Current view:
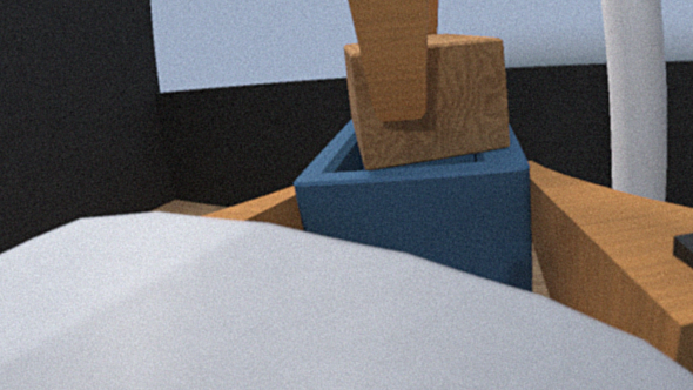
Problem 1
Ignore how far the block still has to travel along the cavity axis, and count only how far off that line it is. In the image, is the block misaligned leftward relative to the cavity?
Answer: No
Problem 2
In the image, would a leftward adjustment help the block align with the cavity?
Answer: Yes
